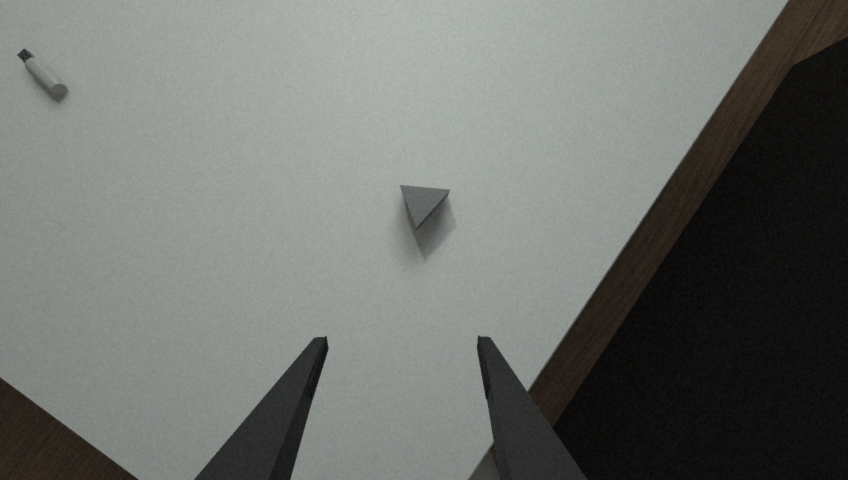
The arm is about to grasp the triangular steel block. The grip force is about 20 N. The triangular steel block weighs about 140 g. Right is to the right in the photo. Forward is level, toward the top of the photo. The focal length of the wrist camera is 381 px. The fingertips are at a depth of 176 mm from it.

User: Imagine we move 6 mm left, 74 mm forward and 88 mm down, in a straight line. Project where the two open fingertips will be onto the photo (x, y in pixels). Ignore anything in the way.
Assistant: (352, 208) and (450, 208)

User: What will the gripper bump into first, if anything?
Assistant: Nothing

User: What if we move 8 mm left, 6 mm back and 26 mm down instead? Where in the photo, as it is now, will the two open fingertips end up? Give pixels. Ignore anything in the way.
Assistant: (325, 342) and (455, 341)

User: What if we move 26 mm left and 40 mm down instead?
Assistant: (299, 327) and (421, 326)

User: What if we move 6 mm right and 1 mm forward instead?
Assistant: (341, 340) and (490, 339)

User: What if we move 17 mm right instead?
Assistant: (364, 342) and (513, 341)

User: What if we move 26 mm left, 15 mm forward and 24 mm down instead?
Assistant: (290, 302) and (421, 302)

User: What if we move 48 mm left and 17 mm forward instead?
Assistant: (224, 306) and (373, 305)

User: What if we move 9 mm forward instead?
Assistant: (328, 322) and (477, 322)

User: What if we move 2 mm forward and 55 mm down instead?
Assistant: (350, 319) and (464, 319)
